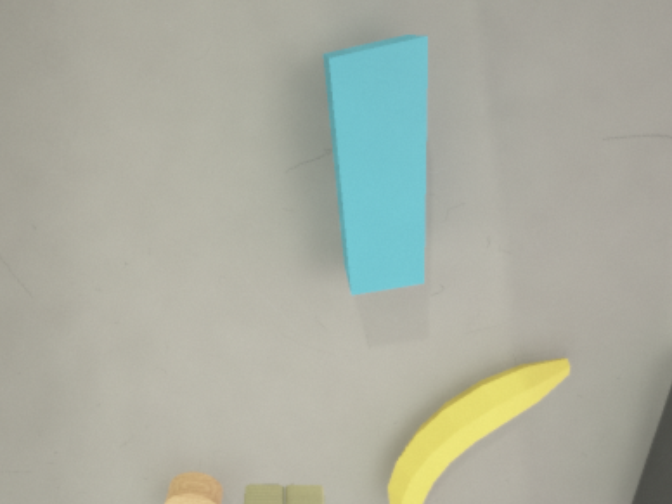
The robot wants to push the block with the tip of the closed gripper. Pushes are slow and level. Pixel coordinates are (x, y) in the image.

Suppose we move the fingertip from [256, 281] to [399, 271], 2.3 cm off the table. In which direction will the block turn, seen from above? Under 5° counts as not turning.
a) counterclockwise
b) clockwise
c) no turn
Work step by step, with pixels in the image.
In the image, it goes mostly right.
The center of mass is at [376, 176].
The push's line passes below the center of mass.
Pushing right, below the center of mass, turns it counterclockwise.
Answer: a
